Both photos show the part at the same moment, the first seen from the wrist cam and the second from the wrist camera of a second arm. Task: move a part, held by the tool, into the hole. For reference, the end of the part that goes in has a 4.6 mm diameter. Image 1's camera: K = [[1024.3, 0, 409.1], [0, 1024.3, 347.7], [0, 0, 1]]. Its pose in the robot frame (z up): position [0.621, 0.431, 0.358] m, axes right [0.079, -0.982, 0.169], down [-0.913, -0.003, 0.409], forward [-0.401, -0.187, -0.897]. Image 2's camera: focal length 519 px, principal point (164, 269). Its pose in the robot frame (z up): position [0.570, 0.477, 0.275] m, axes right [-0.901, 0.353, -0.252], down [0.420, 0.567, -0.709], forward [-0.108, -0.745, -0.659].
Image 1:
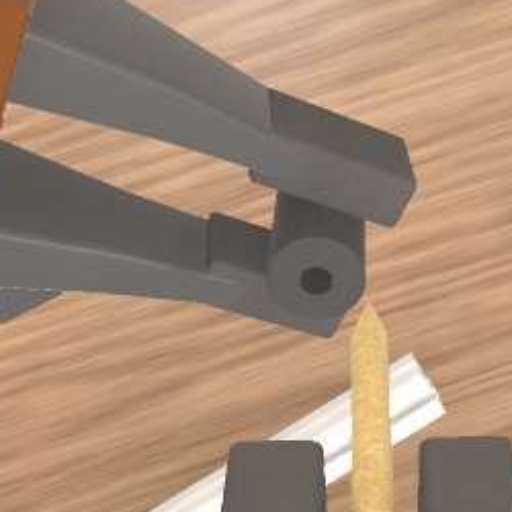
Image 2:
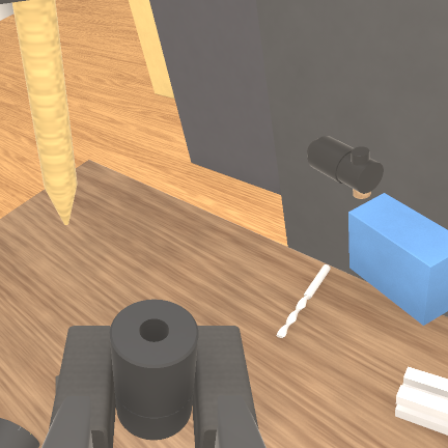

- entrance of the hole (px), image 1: (316, 281)
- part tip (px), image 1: (368, 305)
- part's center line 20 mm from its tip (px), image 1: (370, 404)
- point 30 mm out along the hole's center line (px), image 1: (309, 409)
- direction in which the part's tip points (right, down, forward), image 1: [-0.04, -0.62, 0.79]
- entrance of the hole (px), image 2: (154, 330)
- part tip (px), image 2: (66, 223)
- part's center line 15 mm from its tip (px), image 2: (52, 131)
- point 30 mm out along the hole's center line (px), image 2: (154, 184)
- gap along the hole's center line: 21 mm
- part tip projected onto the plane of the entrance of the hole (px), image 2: (80, 318)
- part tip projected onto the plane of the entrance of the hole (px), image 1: (367, 221)

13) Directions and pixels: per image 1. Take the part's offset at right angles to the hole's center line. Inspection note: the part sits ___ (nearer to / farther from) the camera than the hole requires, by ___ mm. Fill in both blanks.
Nearer to, 11 mm

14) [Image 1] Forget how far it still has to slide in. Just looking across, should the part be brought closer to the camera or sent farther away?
farther away
